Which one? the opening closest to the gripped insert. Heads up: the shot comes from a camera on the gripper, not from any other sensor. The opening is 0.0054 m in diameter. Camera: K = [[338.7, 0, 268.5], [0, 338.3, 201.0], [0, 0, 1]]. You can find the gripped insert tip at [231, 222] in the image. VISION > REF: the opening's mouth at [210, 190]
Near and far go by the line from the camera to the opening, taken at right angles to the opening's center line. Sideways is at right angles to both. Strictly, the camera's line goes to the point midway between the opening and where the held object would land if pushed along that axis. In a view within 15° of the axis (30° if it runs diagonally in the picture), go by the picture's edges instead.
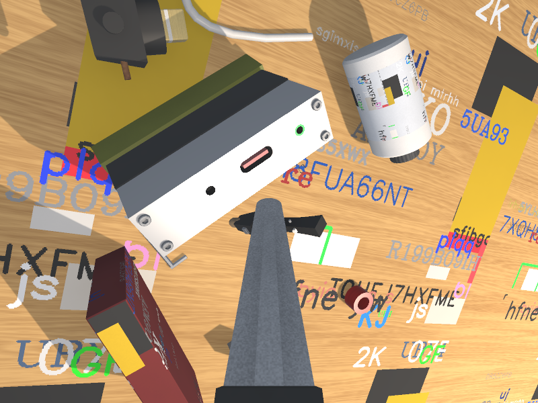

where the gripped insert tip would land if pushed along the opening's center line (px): [207, 194]
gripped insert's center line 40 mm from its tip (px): [299, 225]
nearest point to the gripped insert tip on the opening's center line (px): [234, 218]
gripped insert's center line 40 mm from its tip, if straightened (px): [274, 274]
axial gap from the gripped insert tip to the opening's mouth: 30 mm
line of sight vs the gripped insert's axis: 43 degrees
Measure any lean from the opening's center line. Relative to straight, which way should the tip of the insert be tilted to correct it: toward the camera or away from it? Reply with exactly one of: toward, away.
toward
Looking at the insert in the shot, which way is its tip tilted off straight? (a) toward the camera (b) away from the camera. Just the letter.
b
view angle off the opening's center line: 35 degrees
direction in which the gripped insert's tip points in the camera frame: [-0.75, 0.01, 0.66]
